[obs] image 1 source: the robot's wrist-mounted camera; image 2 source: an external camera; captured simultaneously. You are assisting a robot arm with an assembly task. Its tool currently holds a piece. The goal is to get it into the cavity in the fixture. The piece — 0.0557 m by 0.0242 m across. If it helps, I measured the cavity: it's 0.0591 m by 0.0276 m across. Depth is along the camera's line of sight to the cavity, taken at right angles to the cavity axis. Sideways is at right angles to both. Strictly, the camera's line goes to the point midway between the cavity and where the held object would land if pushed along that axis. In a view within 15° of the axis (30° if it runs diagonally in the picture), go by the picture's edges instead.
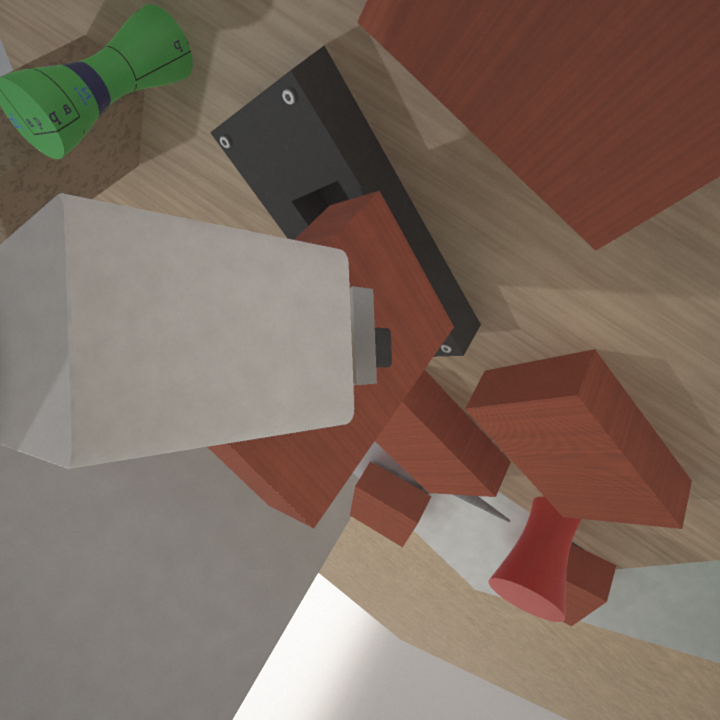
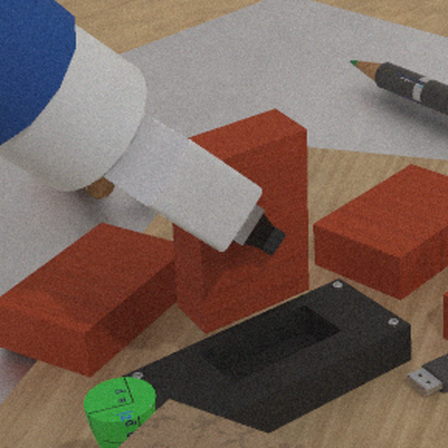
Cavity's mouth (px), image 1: (356, 256)
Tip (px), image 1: (393, 267)
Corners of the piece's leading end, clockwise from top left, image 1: (330, 205), (379, 190), (454, 326), (404, 326)
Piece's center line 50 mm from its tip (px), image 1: (308, 369)
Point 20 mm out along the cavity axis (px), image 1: (329, 289)
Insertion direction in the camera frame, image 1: [0.50, -0.71, 0.49]
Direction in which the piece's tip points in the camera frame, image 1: [0.55, -0.70, 0.45]
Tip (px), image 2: (244, 298)
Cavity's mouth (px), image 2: (271, 342)
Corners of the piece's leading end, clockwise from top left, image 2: (178, 307), (279, 265), (309, 289), (205, 334)
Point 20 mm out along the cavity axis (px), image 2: (268, 303)
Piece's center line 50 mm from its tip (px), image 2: (240, 205)
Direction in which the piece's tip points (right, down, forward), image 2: [0.02, 0.90, 0.44]
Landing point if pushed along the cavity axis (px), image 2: (245, 316)
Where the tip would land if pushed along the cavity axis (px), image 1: (406, 251)
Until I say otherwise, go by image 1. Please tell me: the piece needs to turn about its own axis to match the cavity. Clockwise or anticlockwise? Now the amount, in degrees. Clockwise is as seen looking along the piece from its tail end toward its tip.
Anticlockwise, 2°
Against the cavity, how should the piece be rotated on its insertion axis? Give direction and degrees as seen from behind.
Anticlockwise 2°
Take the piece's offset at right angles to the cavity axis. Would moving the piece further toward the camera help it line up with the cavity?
No
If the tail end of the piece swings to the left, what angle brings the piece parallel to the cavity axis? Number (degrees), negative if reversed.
-2
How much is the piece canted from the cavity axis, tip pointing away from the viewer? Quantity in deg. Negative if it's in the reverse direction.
-3
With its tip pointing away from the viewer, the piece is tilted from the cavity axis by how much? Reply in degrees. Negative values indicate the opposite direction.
-3
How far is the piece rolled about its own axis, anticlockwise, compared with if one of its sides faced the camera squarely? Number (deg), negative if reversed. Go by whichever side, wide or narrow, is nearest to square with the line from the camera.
-29
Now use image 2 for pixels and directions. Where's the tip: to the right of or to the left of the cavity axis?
Left
